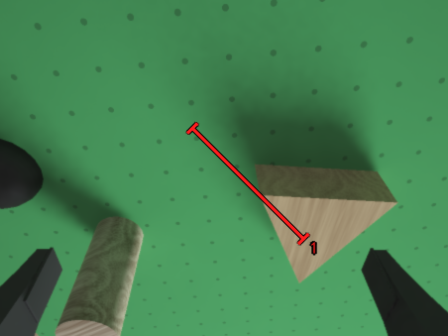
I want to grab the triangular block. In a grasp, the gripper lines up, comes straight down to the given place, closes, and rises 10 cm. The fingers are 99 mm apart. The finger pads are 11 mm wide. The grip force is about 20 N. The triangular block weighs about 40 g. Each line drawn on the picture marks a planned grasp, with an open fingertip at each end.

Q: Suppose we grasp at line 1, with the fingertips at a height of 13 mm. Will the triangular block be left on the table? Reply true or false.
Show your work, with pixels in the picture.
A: Open fingertips: (192, 128) and (303, 238)
Way in: a finger hits the triangular block at (316, 252).
Answer: true
